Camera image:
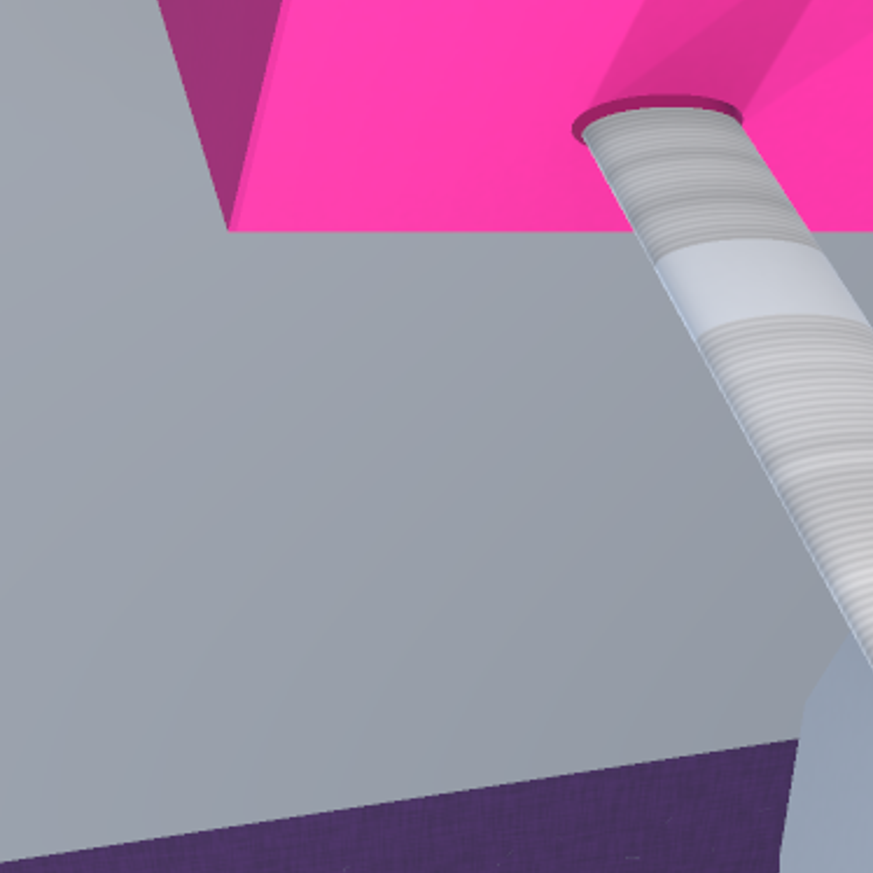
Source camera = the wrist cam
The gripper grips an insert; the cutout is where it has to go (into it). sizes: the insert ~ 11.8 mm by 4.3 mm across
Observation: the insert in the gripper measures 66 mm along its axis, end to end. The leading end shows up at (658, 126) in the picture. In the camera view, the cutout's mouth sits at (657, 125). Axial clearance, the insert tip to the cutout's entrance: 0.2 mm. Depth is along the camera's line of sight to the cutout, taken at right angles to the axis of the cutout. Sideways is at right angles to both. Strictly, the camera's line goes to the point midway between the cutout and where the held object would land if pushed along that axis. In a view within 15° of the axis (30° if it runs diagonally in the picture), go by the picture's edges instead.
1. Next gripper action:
It's lined up and straight, so guide it straight in.

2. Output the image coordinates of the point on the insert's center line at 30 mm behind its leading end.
(812, 385)

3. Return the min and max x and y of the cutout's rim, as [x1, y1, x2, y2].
[571, 94, 743, 155]

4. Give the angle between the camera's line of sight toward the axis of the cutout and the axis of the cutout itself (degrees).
40°

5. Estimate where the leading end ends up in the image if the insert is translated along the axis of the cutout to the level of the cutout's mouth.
(657, 125)

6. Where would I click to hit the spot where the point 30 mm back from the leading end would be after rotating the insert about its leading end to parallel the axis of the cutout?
(812, 384)

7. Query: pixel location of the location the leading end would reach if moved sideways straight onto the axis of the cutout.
(657, 126)
